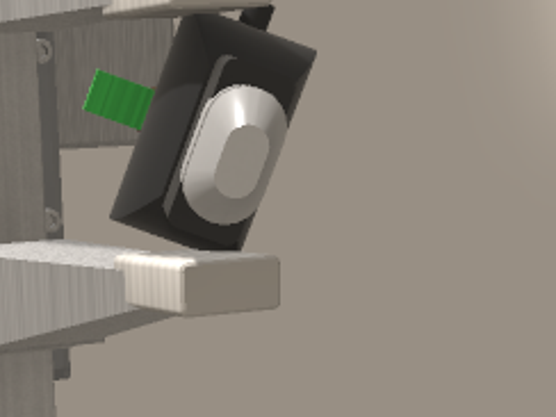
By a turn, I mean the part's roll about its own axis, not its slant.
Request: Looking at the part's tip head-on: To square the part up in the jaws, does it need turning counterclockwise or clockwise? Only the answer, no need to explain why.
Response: Counterclockwise
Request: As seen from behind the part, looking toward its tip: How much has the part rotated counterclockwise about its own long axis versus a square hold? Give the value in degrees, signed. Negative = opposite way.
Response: 22.6
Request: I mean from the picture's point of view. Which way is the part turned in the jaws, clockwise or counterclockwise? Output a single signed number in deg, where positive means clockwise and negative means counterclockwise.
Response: 22.6
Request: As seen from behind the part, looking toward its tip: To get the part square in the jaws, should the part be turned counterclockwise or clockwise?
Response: Clockwise
